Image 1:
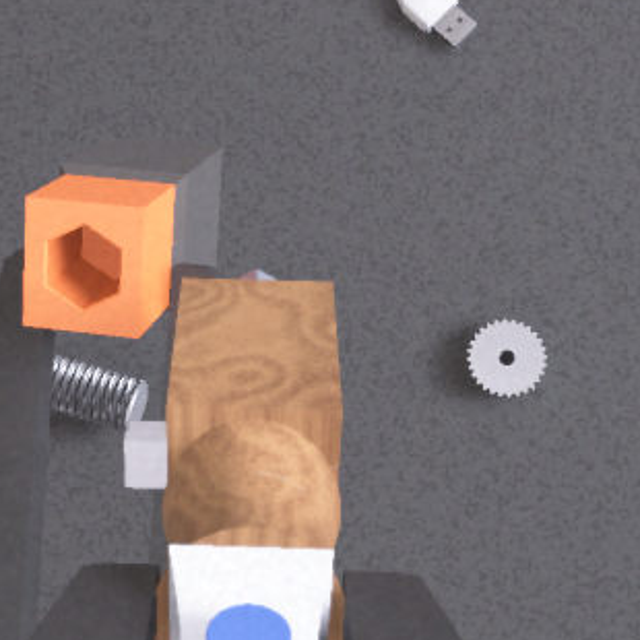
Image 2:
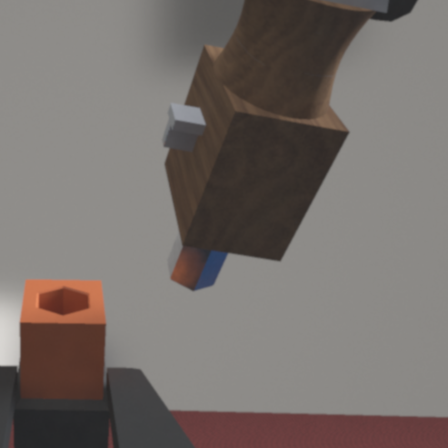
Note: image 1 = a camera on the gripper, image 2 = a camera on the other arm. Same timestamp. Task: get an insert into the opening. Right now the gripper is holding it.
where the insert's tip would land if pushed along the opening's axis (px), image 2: (186, 302)
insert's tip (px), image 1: (256, 302)
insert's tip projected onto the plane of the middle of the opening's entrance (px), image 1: (264, 289)
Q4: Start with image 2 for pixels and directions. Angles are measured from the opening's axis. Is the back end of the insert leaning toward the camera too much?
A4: Yes
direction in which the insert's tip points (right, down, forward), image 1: [0.03, -0.47, 0.88]
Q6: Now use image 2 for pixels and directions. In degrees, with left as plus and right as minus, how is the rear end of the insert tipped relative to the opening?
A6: -12°
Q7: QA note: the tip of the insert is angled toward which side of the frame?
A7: Left
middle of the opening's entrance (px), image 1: (82, 267)
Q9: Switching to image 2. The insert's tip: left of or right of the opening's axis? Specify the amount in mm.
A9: 26 mm right
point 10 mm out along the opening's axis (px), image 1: (60, 285)
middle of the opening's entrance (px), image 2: (63, 300)
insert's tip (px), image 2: (189, 274)
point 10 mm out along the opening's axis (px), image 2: (63, 257)
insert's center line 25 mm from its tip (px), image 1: (253, 414)
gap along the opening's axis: 7 mm
